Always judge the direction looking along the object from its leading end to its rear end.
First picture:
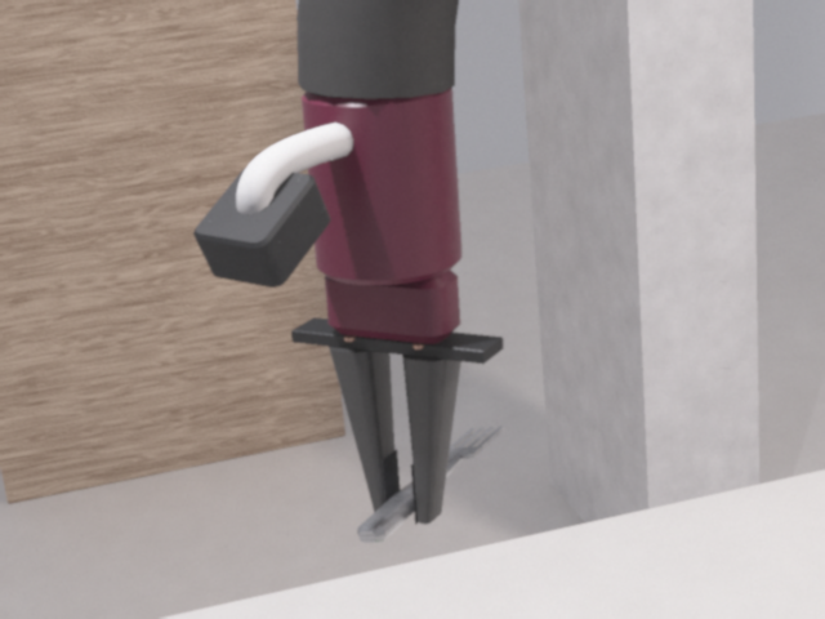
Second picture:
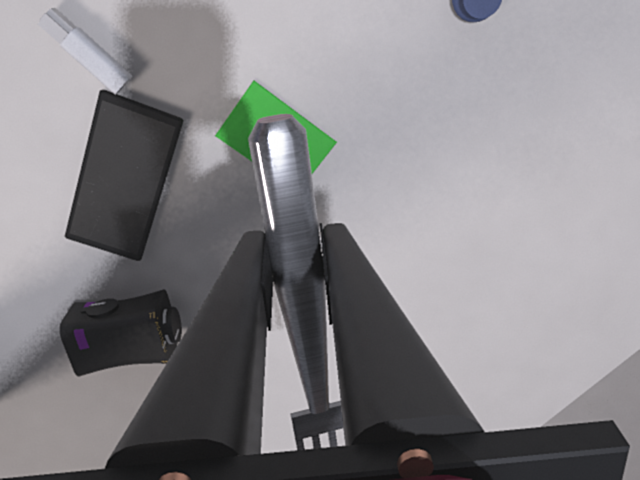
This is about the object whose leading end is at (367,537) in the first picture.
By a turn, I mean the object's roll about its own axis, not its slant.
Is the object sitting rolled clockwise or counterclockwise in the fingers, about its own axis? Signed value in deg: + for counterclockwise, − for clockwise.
11
